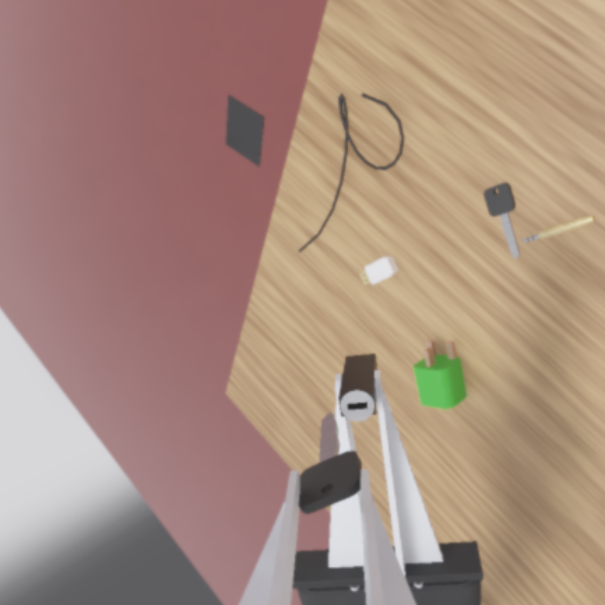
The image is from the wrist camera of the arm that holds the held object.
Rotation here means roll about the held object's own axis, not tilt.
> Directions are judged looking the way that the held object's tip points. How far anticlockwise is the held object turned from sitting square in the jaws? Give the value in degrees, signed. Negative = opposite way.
25

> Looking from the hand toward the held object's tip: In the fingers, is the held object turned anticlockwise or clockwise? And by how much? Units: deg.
25° anticlockwise

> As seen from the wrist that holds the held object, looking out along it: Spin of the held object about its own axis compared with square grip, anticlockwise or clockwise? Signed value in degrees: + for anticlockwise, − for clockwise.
25
